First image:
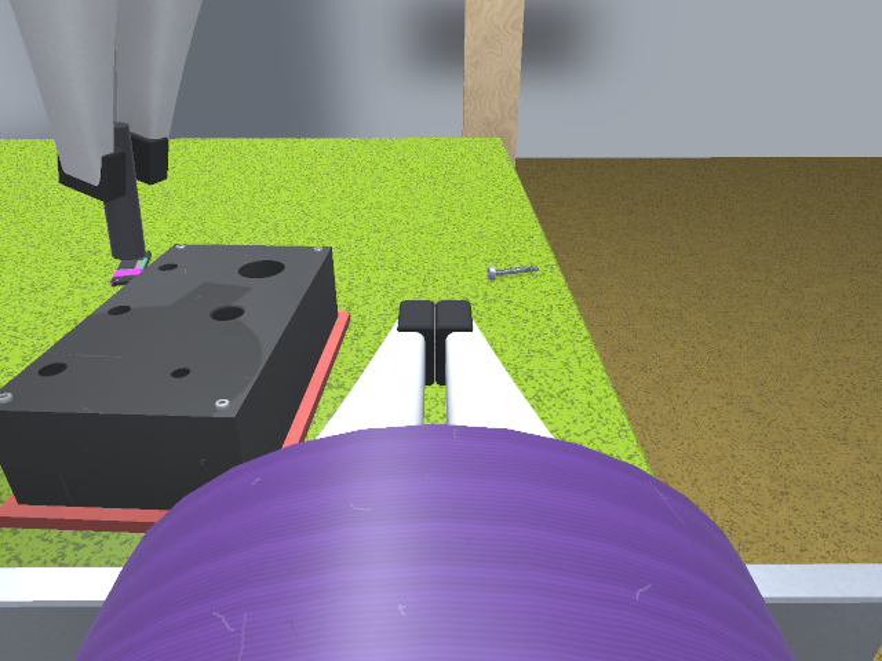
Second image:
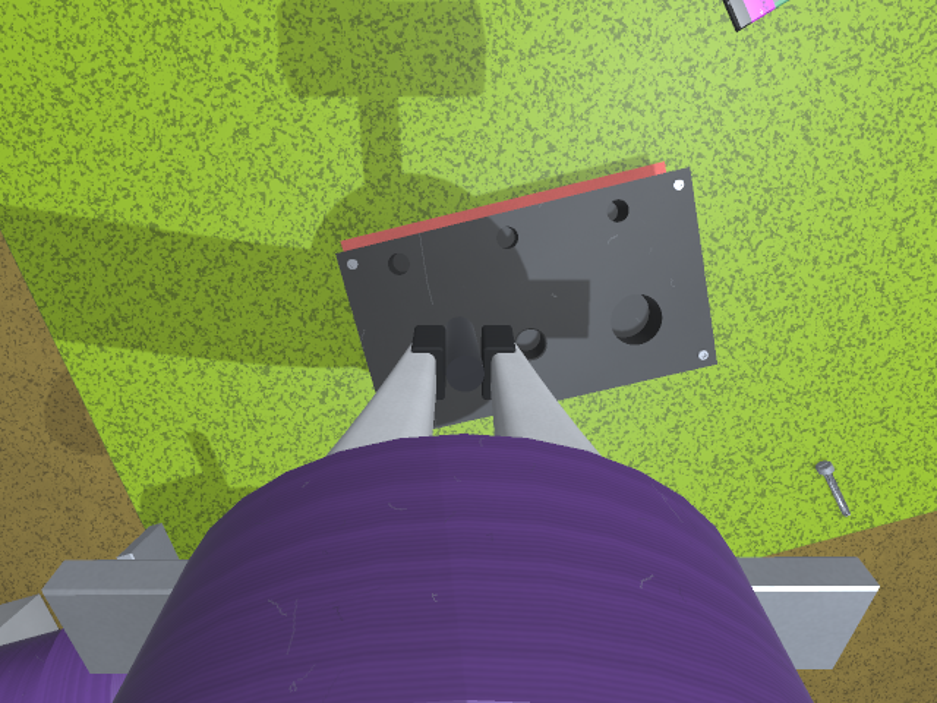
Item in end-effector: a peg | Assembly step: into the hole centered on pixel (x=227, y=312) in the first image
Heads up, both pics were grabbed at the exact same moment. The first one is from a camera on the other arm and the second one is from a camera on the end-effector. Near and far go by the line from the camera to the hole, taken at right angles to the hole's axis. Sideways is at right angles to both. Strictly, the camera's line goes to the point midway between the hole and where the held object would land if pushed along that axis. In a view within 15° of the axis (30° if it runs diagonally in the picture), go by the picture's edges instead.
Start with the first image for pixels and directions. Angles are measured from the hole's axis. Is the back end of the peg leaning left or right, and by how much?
Right, 6°
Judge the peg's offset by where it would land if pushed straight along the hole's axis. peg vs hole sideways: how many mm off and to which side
27.6 mm, left
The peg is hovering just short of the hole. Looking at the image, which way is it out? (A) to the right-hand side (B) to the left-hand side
B
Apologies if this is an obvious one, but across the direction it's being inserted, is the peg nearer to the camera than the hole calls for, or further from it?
nearer
